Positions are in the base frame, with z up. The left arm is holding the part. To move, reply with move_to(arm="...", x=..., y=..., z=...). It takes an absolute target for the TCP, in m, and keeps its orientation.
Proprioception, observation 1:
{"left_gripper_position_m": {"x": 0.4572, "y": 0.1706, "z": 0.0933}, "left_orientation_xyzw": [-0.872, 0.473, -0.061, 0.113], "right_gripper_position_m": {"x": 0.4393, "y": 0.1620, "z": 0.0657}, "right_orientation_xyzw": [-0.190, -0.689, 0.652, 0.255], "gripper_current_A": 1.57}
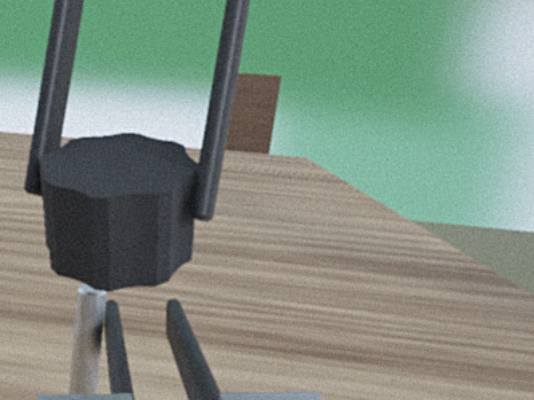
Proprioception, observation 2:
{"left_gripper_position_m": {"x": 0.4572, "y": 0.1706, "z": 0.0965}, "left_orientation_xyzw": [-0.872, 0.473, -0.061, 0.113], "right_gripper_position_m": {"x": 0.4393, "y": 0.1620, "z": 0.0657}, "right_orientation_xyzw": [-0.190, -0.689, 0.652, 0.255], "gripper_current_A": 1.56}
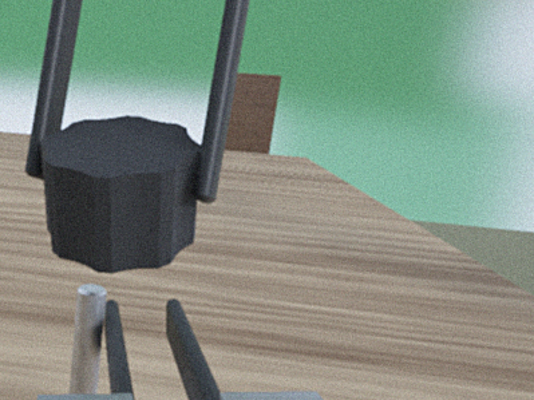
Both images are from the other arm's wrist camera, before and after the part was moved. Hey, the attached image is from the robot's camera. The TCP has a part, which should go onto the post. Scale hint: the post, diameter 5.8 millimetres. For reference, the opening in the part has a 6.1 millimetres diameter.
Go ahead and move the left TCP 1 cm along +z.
move_to(arm="left", x=0.4572, y=0.1706, z=0.1065)
